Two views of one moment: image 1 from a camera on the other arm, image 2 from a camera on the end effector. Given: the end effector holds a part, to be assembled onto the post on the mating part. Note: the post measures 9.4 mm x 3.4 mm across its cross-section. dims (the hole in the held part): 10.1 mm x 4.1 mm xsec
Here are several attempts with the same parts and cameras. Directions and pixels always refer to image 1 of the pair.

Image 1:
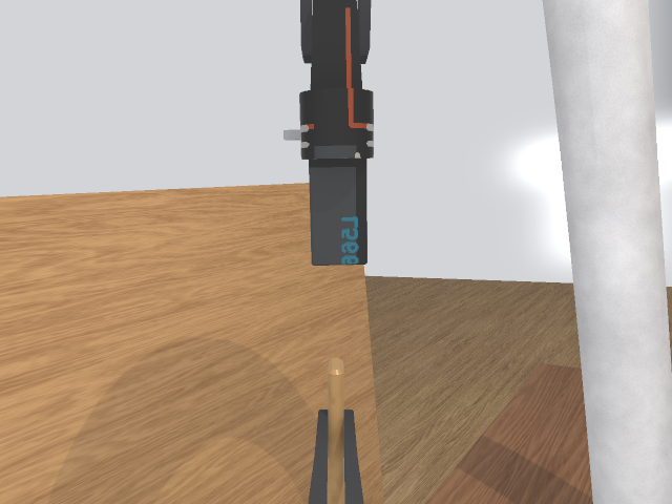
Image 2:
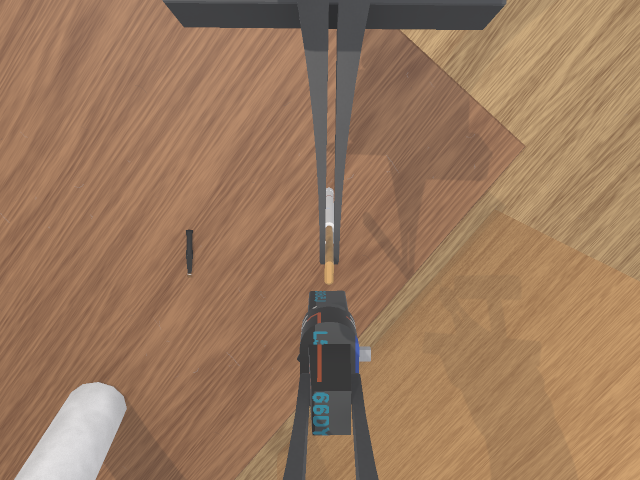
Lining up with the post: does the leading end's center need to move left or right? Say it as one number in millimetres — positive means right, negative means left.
-1
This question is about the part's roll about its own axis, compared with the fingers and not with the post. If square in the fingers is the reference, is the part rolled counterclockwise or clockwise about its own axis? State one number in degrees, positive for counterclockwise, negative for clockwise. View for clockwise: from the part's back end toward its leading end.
0.1
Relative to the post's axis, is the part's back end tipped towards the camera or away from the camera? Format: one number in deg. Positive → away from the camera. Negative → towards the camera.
-4.9
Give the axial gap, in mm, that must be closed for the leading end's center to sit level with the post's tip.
23 mm

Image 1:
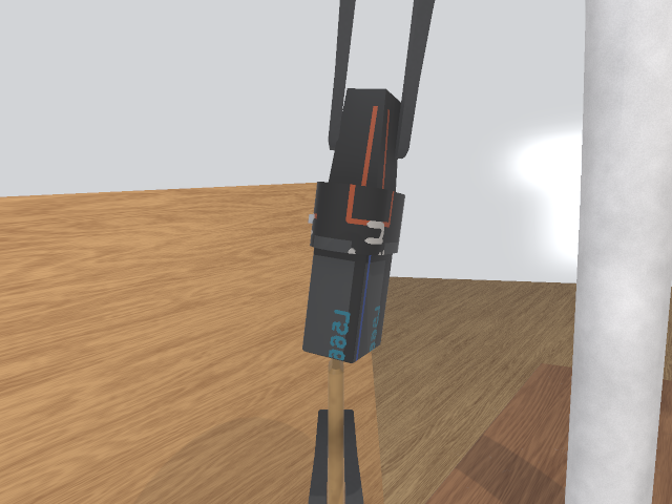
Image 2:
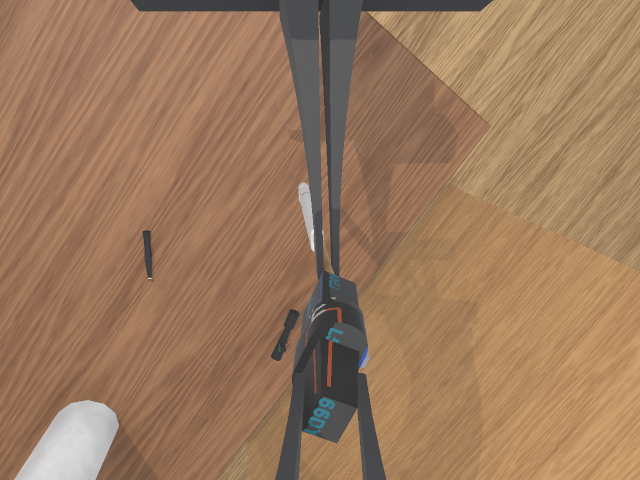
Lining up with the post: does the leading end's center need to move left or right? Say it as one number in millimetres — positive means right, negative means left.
-2
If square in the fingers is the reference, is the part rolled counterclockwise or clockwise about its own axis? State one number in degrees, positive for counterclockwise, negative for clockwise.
-23.9
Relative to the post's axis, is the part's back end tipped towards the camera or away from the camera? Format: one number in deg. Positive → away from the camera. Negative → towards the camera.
0.6
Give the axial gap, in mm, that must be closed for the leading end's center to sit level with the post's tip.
3 mm

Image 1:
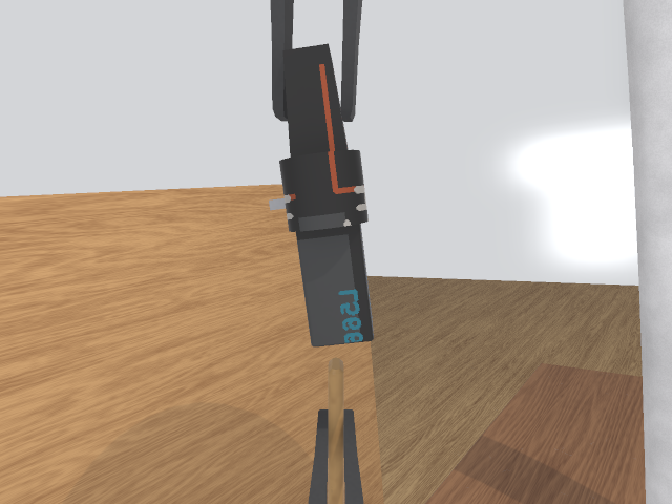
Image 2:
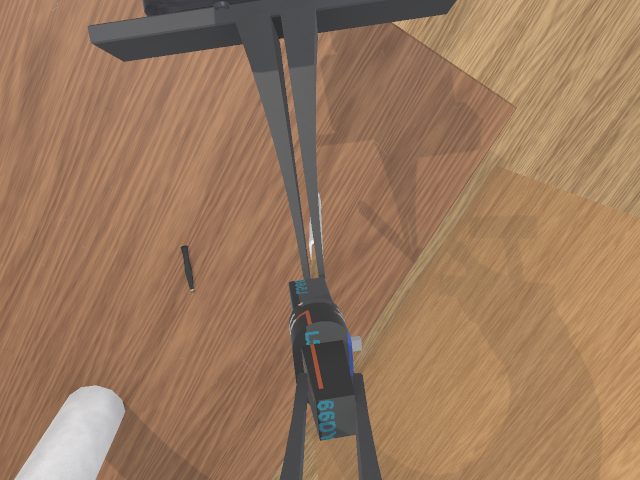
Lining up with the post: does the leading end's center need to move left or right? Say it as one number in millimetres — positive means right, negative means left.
-2
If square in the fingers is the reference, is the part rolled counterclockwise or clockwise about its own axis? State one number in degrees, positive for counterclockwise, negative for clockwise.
4.0
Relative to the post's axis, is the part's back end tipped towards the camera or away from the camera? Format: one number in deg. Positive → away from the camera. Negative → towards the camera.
-0.9
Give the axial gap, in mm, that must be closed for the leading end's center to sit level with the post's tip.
9 mm

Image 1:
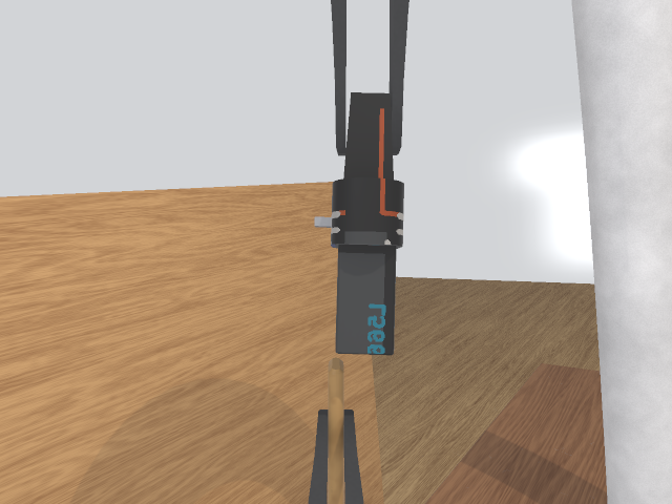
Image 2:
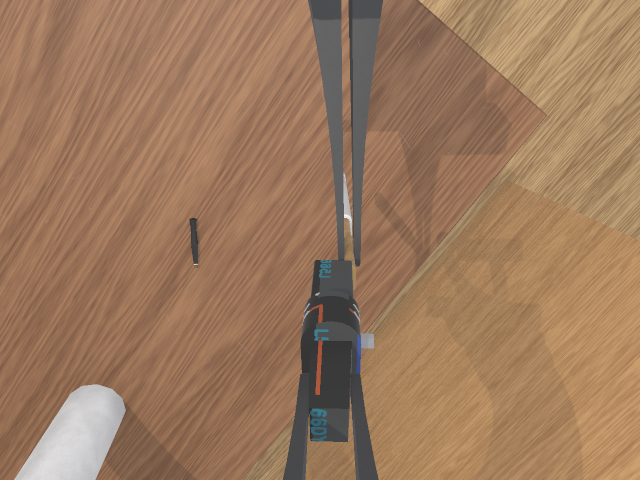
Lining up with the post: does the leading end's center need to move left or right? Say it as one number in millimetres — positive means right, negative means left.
-6
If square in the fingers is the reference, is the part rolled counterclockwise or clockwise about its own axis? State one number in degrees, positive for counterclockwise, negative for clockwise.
0.1
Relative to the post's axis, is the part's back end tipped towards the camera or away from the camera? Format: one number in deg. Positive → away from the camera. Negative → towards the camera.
8.0
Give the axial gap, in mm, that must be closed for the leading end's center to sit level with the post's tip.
4 mm
